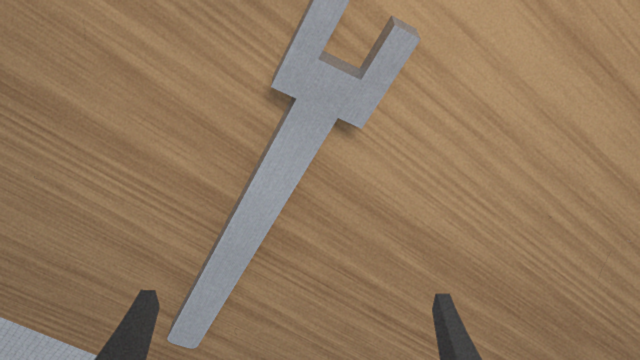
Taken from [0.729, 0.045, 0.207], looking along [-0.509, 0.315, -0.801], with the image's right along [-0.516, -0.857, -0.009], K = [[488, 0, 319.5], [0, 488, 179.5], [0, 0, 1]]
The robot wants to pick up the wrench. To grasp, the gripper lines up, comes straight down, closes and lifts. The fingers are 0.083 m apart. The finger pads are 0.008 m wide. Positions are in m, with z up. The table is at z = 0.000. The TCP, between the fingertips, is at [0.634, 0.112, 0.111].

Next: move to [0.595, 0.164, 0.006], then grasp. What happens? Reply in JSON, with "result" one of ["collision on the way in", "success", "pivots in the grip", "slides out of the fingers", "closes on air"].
{"result": "pivots in the grip"}

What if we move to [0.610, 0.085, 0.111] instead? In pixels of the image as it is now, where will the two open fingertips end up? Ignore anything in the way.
[276, 313] and [545, 316]

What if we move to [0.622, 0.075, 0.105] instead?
[281, 263] and [559, 266]

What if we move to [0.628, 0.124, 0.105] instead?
[146, 305] and [401, 309]
